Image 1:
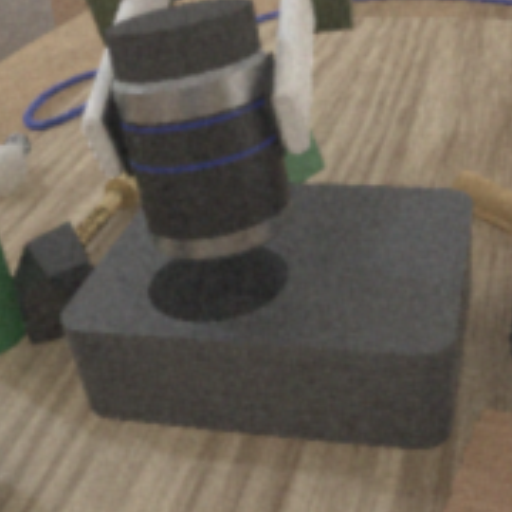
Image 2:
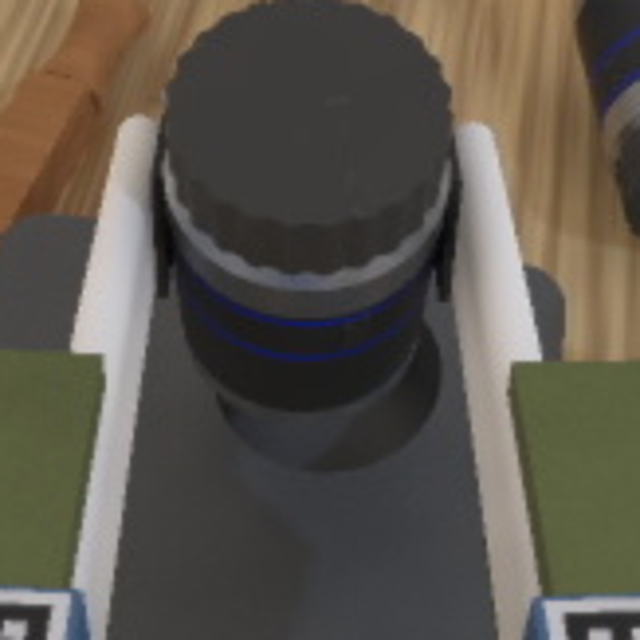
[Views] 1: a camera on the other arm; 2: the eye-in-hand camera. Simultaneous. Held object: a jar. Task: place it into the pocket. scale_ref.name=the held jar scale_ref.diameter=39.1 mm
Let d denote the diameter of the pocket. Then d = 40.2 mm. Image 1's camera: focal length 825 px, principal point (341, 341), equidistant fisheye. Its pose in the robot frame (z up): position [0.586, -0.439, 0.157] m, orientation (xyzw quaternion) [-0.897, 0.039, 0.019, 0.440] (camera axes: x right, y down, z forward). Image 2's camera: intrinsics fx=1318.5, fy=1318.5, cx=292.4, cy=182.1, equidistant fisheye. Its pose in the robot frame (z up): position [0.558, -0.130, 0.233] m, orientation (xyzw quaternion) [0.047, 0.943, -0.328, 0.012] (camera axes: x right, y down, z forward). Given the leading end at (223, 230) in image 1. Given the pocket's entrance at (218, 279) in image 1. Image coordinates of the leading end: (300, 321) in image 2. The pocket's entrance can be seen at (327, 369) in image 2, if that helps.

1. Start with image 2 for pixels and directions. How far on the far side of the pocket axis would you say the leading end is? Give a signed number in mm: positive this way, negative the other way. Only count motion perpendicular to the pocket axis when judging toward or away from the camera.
+0.4
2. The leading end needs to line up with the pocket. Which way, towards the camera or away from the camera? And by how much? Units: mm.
towards, 0.4 mm
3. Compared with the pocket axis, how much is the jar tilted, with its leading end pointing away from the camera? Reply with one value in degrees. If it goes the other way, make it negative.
+5
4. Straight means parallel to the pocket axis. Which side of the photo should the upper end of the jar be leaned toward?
The left.
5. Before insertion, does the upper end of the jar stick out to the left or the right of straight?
right
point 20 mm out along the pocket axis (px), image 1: (206, 217)
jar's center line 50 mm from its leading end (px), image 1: (185, 51)
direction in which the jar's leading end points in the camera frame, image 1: [0.13, 0.83, 0.54]
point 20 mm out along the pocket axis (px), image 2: (323, 308)
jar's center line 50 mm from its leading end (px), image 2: (307, 146)
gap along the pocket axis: 15.9 mm
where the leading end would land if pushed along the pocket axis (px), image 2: (305, 369)
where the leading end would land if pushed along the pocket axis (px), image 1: (231, 279)
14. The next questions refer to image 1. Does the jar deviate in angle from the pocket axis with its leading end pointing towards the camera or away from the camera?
towards
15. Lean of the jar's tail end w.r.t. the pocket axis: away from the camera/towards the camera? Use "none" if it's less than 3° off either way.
away
